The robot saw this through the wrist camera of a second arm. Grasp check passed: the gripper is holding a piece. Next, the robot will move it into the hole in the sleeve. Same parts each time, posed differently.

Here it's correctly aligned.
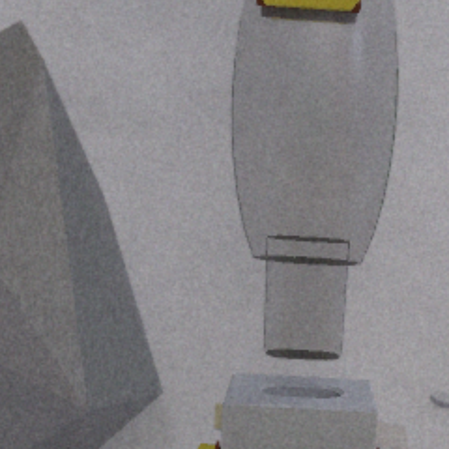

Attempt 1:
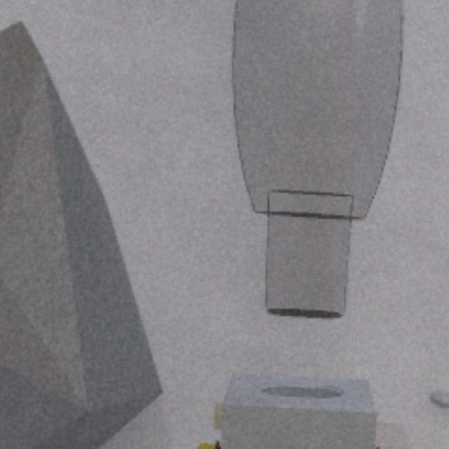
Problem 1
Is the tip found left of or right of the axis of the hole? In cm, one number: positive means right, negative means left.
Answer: 0.00

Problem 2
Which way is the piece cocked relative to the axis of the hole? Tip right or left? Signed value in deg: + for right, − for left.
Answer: -0.1

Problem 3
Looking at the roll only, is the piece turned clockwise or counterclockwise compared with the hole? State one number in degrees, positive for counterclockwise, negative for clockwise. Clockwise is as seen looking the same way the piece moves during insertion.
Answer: 0.0

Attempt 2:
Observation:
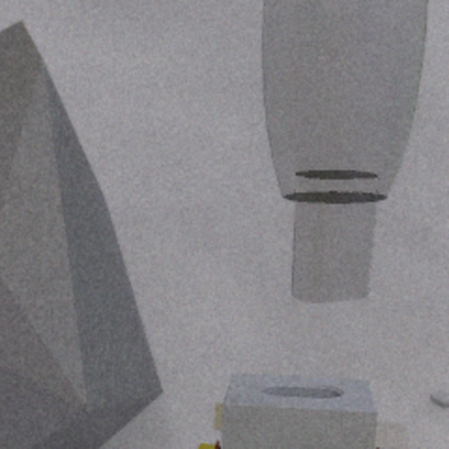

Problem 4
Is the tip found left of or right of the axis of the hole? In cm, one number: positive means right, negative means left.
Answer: +0.37

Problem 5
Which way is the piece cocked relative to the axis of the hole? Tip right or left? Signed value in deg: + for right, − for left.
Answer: 0.0

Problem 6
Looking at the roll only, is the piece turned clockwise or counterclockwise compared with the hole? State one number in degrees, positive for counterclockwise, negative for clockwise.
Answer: +24.7

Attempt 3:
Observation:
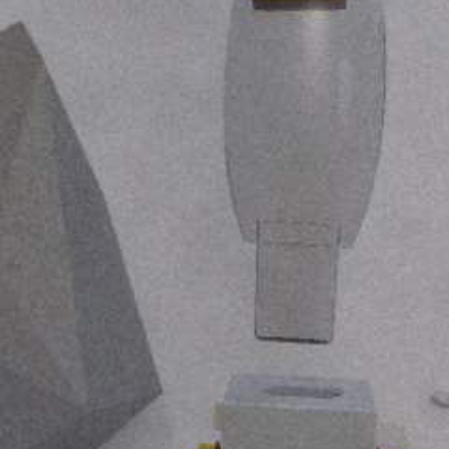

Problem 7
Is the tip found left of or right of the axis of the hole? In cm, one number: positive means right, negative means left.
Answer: -0.15

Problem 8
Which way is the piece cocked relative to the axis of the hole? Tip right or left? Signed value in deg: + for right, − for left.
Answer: 0.0

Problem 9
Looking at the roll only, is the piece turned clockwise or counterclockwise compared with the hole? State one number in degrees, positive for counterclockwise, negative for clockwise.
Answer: -0.6

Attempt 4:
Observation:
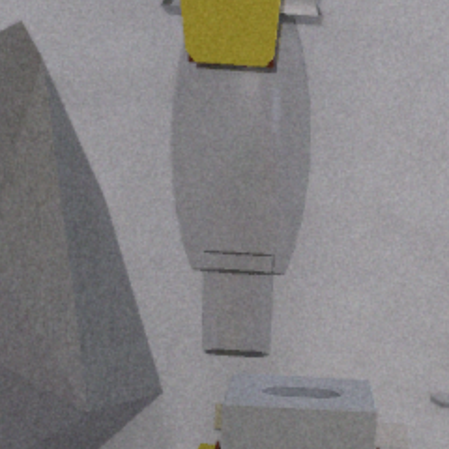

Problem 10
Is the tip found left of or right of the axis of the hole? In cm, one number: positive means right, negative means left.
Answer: -1.10

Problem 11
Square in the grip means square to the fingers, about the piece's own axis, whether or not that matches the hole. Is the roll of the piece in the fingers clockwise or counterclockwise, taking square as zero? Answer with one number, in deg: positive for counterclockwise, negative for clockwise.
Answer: 0.0

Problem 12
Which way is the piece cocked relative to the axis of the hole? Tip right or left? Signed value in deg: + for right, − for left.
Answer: -0.3

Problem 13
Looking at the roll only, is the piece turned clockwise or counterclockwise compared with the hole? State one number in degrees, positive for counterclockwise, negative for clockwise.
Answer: 0.0

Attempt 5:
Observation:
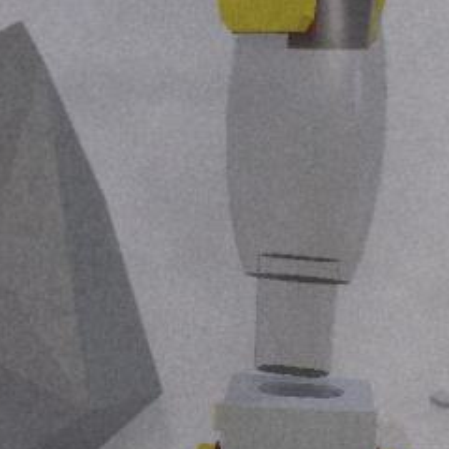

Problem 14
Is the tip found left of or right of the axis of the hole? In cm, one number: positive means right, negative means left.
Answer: -0.15

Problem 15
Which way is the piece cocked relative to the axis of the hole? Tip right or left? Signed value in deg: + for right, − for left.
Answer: -0.5

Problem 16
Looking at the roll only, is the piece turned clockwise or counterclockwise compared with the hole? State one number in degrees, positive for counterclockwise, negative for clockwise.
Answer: -13.0

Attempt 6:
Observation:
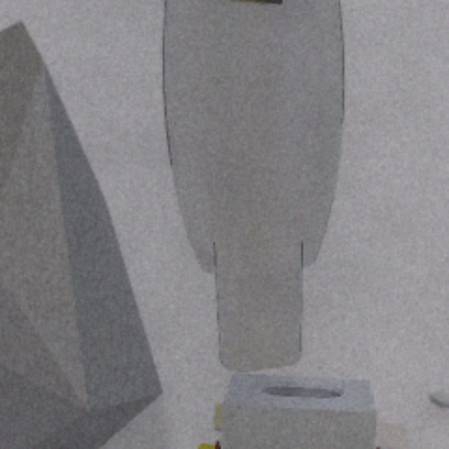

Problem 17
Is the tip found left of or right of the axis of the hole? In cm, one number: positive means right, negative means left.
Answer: -0.62

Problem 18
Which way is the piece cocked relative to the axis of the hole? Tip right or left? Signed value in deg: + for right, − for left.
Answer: +2.1

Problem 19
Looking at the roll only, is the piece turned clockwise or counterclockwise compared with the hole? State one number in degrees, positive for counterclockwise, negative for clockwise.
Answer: +22.0

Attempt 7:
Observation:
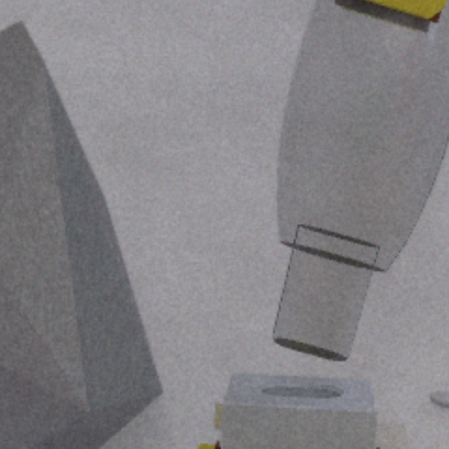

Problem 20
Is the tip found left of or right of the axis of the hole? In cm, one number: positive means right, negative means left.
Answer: +0.11

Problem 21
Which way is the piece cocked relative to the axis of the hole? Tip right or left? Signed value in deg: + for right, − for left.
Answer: -11.2

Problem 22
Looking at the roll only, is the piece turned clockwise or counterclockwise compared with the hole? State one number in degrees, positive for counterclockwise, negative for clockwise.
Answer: -4.9
